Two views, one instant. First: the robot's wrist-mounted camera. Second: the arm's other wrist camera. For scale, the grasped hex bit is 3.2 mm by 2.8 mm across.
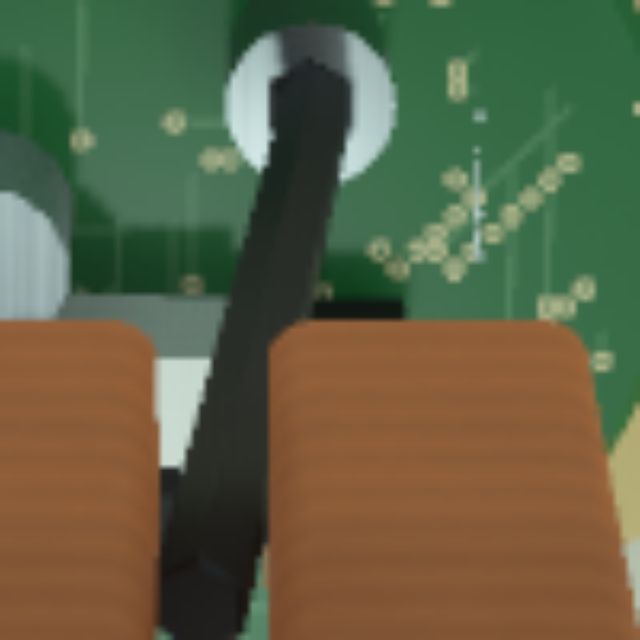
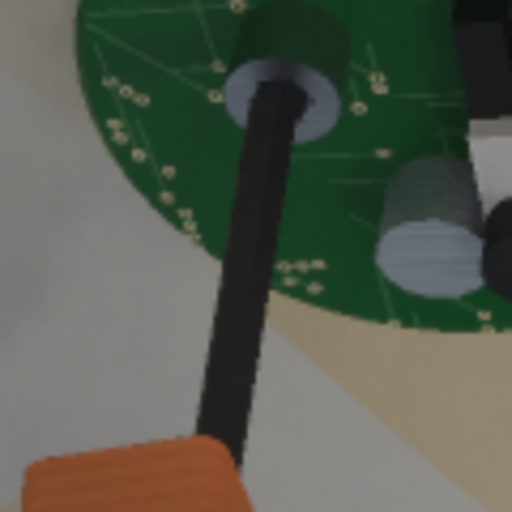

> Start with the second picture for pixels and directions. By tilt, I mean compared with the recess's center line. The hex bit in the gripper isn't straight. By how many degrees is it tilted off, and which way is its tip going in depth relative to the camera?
8°, tip toward the camera

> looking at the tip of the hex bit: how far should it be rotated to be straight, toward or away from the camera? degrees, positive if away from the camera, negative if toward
+8°

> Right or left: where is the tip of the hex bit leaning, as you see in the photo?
left
